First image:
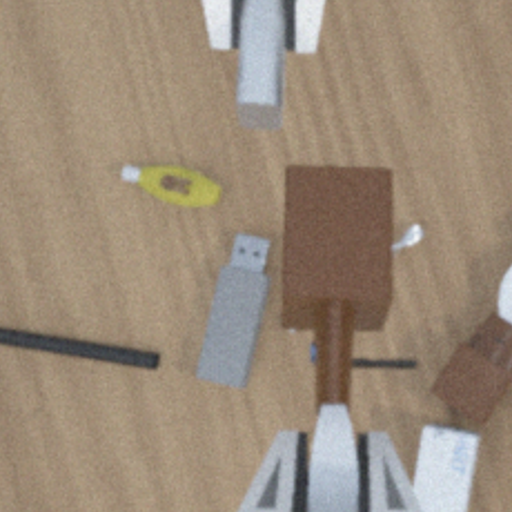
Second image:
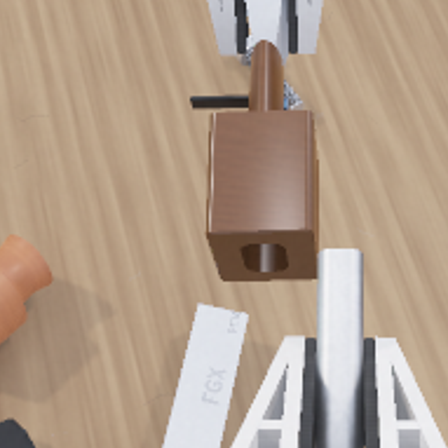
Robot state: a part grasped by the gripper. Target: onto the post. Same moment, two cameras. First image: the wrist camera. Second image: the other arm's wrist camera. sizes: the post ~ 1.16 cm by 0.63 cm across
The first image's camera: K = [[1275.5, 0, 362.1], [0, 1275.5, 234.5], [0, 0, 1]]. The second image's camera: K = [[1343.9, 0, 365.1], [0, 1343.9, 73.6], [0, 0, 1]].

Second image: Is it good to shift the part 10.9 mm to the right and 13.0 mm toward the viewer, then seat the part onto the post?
No. Swing the part's rear end 3.1° away from the viewer, pivoting on its leading end. Roll it 2.1° anticlockwise, as seen from its rear end. Then make that move, and slide it straight on.

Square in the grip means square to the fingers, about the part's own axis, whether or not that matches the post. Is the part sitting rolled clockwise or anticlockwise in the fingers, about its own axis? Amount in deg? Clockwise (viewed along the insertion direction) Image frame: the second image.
clockwise, 2.1°

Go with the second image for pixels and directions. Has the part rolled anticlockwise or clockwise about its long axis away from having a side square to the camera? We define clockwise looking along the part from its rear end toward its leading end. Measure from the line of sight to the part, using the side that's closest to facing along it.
clockwise

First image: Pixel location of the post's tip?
[259, 116]

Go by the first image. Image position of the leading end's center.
[336, 189]

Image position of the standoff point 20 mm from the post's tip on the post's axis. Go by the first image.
[251, 254]

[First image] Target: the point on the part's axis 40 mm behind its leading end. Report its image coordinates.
[331, 458]

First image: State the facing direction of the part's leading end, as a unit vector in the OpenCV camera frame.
[0.01, -0.96, 0.29]

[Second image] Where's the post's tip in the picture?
[340, 265]

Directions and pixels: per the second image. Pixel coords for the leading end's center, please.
[265, 258]

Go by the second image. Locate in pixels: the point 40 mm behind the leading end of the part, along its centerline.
[267, 26]

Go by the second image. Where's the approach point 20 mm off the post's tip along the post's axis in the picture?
[341, 138]

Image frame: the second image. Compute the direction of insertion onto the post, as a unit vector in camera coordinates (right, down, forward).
[0.00, 0.85, -0.52]

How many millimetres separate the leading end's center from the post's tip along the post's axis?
6.6 mm

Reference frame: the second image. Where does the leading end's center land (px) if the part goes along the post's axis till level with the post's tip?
[263, 299]

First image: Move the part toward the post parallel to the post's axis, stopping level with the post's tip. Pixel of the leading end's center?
[338, 147]

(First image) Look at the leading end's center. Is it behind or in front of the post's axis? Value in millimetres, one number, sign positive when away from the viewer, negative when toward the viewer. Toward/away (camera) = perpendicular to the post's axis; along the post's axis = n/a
12.2

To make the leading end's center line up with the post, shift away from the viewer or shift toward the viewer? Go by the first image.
toward
